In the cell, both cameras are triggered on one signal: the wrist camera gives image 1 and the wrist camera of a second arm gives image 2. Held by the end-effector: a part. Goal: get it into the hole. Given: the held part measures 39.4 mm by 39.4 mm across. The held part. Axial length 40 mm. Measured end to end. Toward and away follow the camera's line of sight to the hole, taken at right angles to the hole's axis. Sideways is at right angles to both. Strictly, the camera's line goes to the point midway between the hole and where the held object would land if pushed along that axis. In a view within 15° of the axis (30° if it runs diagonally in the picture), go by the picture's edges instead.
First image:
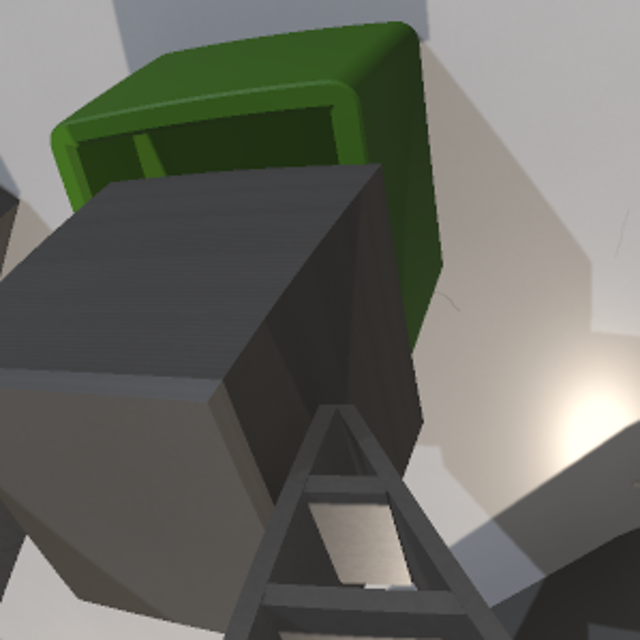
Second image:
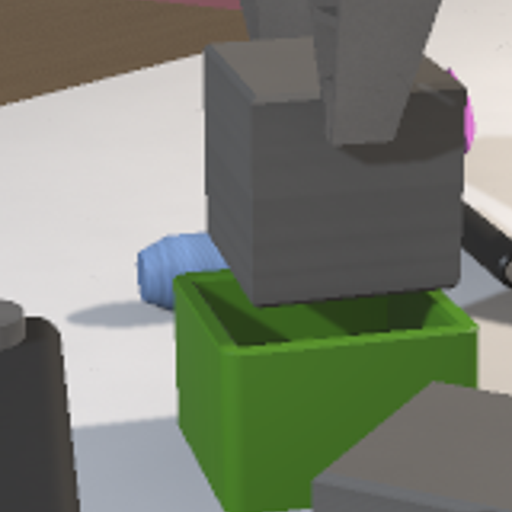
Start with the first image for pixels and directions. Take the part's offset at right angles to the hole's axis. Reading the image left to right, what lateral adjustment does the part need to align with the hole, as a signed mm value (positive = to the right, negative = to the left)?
-9 mm
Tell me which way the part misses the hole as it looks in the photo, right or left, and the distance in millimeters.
Right, 9 millimeters
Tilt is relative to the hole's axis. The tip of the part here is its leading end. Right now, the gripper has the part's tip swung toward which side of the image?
Right
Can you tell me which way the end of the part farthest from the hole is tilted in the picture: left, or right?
Left
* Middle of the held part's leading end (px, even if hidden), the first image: (270, 298)
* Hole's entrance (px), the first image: (222, 259)
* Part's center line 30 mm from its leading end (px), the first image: (163, 458)
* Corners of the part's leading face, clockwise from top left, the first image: (124, 185), (376, 169), (416, 409), (201, 393)
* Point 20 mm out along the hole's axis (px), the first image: (158, 347)
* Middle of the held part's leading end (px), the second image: (328, 263)
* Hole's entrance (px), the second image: (319, 299)
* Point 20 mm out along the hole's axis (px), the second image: (319, 197)
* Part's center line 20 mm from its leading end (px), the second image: (329, 164)
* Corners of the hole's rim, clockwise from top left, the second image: (194, 277), (388, 260), (455, 323), (241, 345)
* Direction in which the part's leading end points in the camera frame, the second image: [0.00, 0.93, 0.37]
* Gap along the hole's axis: 4 mm
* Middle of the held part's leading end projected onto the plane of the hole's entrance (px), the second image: (328, 284)
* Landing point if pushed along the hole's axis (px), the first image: (281, 281)
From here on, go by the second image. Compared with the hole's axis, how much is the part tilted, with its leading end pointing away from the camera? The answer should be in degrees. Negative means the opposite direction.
4
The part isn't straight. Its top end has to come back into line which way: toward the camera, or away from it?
away
